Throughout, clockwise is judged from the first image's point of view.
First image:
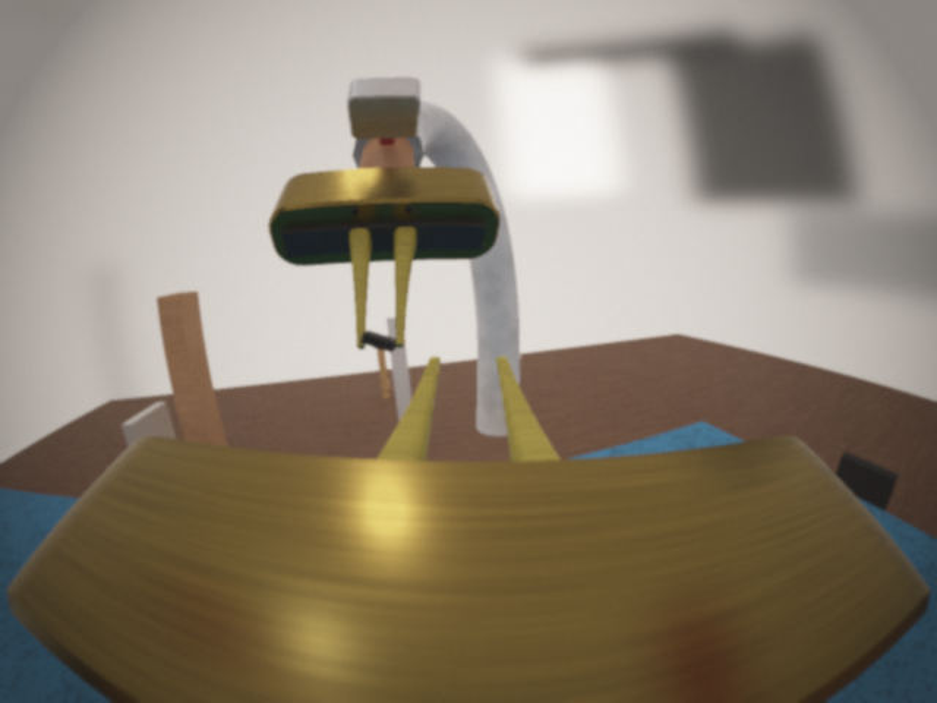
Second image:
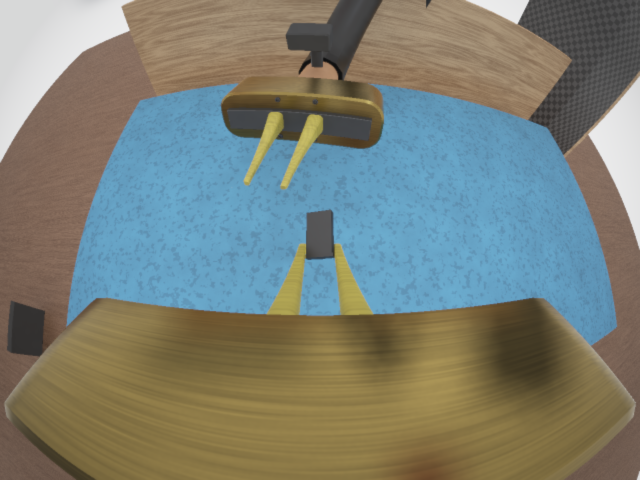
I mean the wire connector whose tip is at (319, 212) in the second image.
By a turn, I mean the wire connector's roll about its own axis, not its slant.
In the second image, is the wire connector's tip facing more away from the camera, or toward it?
Away

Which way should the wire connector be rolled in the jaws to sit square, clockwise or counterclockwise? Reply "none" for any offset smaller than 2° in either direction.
Counterclockwise
